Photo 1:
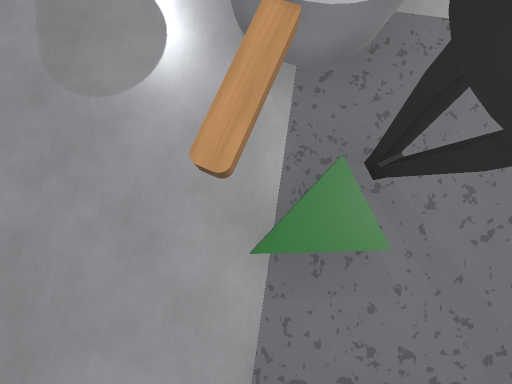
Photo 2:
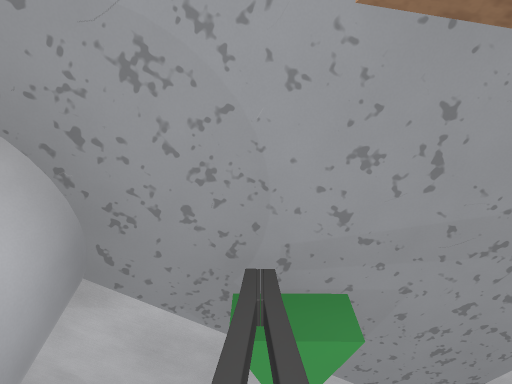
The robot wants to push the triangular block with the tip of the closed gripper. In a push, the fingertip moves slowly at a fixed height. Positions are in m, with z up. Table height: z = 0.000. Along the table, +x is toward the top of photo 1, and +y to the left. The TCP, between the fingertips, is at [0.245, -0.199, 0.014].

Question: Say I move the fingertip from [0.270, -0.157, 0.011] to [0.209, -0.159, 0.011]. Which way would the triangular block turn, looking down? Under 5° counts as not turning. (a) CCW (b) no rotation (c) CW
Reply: c
